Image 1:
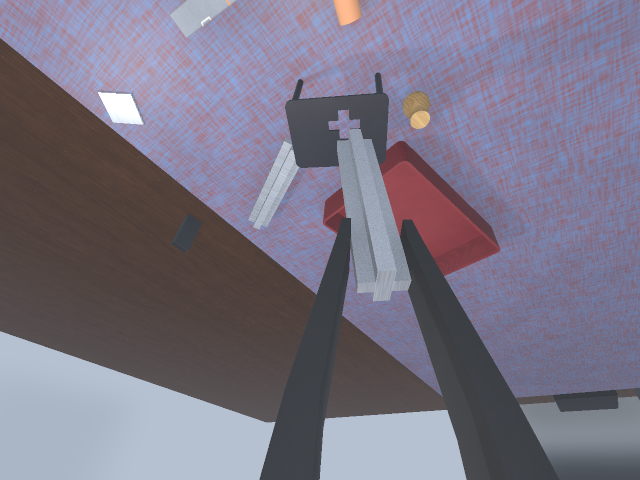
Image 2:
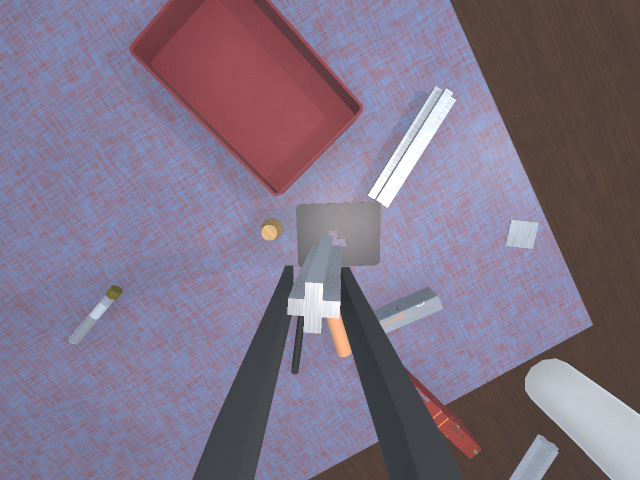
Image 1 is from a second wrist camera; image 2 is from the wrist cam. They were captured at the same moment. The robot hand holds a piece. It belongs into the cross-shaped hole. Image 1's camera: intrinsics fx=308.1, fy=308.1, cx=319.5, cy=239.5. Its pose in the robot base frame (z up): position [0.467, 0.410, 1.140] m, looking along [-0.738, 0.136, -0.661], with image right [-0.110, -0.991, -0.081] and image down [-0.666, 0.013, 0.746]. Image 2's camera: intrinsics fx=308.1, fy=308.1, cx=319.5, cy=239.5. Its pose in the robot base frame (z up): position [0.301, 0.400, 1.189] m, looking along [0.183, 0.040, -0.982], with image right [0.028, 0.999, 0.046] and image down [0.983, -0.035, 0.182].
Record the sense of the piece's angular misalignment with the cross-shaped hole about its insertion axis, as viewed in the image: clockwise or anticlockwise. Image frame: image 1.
clockwise
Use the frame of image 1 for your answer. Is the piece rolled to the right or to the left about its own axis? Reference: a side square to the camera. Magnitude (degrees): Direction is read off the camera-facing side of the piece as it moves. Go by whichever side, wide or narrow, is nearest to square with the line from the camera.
Right, 13°
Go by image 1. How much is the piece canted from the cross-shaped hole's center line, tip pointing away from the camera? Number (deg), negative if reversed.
1
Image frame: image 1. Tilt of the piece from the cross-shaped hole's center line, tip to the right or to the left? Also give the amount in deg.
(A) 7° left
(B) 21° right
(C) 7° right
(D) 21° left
A
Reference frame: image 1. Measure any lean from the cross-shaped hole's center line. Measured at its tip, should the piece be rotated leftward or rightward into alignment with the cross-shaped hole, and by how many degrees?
Rightward, 7°
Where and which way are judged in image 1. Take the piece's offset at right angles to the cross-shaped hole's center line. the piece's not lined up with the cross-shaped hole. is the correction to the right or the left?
to the left
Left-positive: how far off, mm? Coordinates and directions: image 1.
-7.4 mm
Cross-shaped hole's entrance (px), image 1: [344, 125]
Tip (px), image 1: [353, 144]
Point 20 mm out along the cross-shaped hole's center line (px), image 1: [343, 139]
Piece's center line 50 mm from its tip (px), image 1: [363, 191]
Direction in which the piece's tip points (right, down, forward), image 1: [-0.04, -0.74, 0.67]
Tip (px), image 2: [327, 249]
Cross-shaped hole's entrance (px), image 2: [333, 243]
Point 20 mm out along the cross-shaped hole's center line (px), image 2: [335, 248]
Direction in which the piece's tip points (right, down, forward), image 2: [0.07, -0.19, 0.98]
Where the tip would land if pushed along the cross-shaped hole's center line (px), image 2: [325, 243]
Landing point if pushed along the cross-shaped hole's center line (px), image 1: [354, 125]
